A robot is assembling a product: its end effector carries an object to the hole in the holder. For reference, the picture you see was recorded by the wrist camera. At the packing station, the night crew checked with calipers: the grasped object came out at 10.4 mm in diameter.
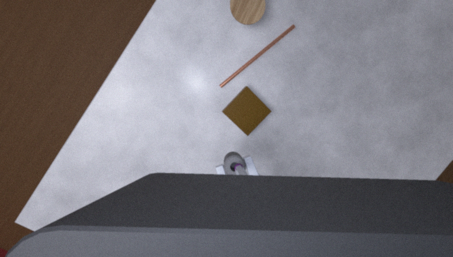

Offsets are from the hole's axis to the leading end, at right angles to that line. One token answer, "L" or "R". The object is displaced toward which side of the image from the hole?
R
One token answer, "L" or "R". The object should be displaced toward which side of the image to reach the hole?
L
